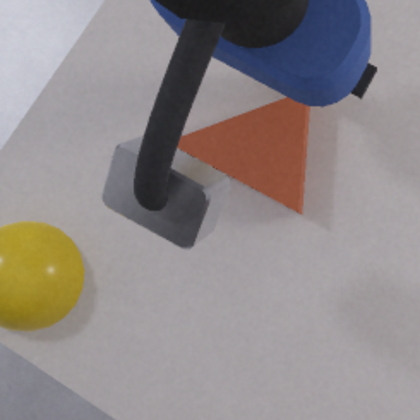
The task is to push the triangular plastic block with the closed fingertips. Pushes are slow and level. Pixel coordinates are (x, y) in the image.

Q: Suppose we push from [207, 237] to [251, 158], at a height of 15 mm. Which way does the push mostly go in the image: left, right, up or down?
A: up

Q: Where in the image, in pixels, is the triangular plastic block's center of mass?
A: [260, 150]

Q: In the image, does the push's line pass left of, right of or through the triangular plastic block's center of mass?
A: Through it

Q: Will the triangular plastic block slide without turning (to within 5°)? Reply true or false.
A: true
